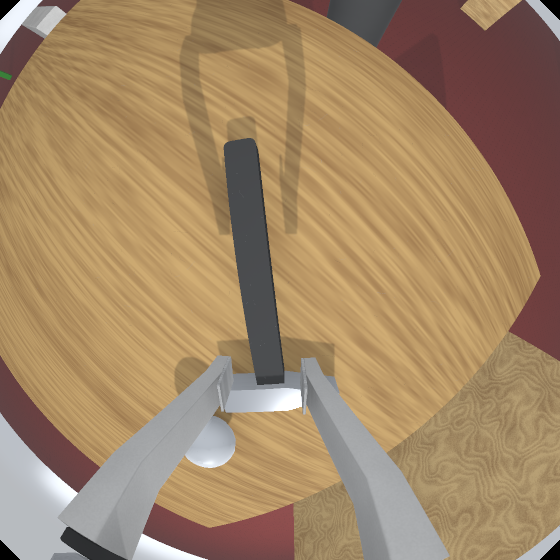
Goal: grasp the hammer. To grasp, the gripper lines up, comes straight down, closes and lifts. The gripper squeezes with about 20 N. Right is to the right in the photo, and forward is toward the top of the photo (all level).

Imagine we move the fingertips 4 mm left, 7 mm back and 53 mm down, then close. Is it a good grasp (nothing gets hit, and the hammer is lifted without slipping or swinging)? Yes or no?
Yes

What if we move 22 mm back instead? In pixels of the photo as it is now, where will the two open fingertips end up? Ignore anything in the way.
(235, 397) and (299, 399)

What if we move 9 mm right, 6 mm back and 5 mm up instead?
(247, 383) and (317, 384)
